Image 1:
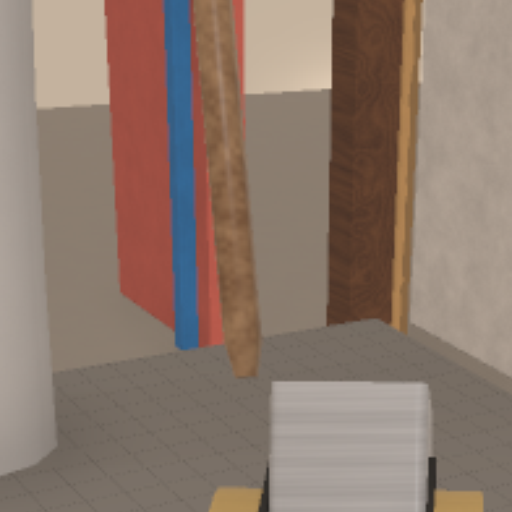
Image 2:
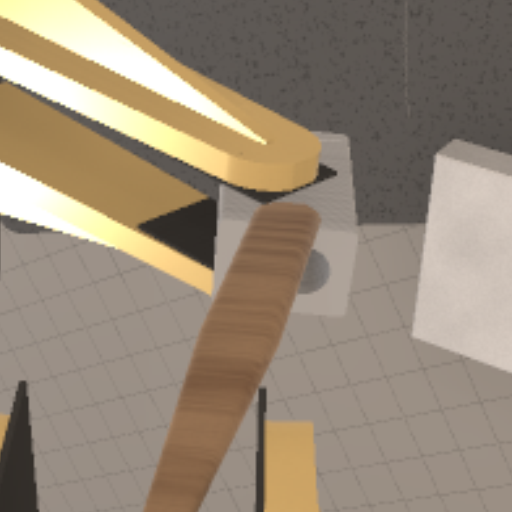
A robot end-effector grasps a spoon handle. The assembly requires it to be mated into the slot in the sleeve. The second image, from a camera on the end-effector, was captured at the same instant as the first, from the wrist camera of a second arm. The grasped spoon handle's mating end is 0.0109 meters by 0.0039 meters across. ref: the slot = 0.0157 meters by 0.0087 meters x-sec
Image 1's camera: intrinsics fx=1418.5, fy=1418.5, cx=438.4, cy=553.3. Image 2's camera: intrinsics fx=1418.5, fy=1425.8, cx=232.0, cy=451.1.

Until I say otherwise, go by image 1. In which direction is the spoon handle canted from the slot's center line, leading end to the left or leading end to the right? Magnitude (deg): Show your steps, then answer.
Leading end at (246, 377)
30 mm back along its center line: (222, 99)
If it were straight, that would be at (252, 111)
The difference has a component of 29.0 px to the left
At about 9.16 px/mm, that's 29.0 / 9.16 = 3.2 mm
Its tail end leans asin(3.2 / 30) = 6° that way, so its leading end points to the right
Answer: 6° right
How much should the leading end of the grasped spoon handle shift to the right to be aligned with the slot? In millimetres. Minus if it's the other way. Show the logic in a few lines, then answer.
Leading end at (246, 377), slot at (357, 400)
Gap along the axis ≈ 2.4 mm
Pushed straight in, it lands at (246, 398)
Its miss has a component of 111.2 px to the left
Scale that way ≈ 9.08 px/mm
Offset = 111.2 / 9.08 = 12.2 mm
Answer: 12.2
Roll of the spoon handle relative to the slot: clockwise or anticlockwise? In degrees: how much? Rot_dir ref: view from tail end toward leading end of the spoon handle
5° anticlockwise
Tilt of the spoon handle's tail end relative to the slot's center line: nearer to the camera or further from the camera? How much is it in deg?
9° nearer
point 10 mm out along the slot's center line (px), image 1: (358, 311)
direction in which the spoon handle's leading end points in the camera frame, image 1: [0.08, 0.99, 0.10]
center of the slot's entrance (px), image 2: (283, 269)
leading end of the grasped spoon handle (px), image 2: (290, 209)
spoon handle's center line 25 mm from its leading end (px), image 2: (267, 268)
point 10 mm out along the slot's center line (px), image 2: (284, 298)
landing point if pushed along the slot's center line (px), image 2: (290, 202)
